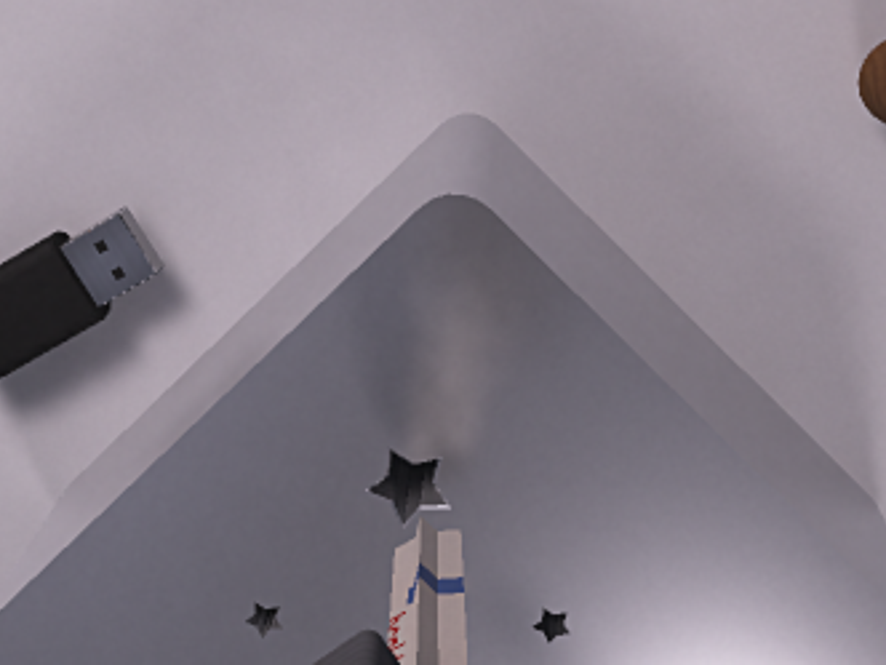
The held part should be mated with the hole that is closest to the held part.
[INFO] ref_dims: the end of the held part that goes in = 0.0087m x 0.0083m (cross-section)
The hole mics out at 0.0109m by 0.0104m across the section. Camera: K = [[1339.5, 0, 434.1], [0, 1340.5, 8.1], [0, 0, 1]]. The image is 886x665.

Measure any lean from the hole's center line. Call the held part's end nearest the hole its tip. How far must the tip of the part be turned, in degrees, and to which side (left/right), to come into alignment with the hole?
2 degrees, right
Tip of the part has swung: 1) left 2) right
1
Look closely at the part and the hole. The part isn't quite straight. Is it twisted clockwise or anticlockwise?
clockwise
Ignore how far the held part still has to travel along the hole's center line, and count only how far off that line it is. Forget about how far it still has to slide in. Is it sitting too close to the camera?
No
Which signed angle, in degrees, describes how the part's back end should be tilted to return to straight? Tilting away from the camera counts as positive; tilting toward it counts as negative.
+9°
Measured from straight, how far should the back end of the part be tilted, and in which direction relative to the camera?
9°, away from the camera
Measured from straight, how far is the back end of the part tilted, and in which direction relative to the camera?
9°, toward the camera
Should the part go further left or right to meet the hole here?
left
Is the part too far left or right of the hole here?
right
